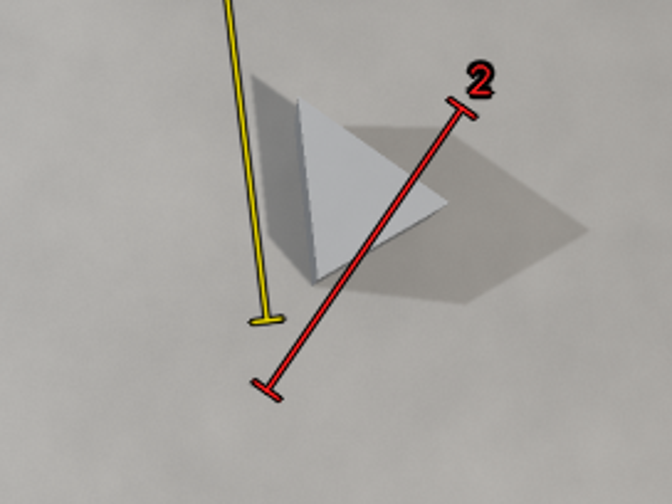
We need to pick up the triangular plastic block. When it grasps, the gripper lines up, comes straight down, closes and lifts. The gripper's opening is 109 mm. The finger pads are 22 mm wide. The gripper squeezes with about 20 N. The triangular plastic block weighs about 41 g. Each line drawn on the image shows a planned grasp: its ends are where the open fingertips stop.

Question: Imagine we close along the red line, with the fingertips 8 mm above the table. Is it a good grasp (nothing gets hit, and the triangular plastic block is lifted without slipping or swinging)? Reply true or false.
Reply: true
